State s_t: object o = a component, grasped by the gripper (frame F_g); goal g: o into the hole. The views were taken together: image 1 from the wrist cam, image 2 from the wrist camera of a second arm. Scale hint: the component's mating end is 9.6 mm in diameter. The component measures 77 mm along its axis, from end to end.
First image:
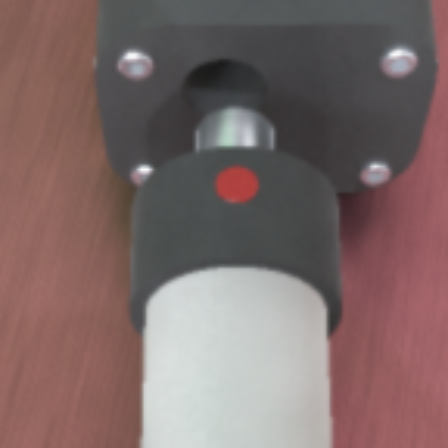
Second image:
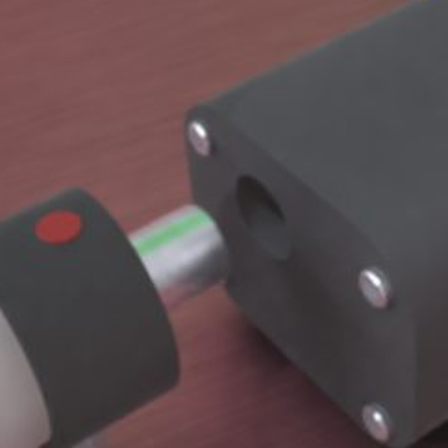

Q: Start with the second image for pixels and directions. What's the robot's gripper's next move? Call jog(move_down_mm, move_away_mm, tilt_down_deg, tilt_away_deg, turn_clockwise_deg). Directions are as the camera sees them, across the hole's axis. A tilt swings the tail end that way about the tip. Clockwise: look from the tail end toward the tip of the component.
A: jog(0.5, 2.3, 1, 0, 0)
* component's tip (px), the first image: [234, 133]
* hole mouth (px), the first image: [224, 90]
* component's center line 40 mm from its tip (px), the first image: [236, 432]
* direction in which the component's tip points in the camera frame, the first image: [0.00, -0.93, 0.36]
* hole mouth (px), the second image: [262, 217]
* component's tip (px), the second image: [208, 241]
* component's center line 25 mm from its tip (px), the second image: [5, 349]
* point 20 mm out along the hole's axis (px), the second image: [114, 297]
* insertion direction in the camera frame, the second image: [0.79, -0.41, 0.46]
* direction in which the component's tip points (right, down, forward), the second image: [0.80, -0.40, 0.45]
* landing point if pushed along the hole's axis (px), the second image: [267, 209]
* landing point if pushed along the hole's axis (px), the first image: [233, 79]
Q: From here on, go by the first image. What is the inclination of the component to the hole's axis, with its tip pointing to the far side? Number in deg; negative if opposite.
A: 0
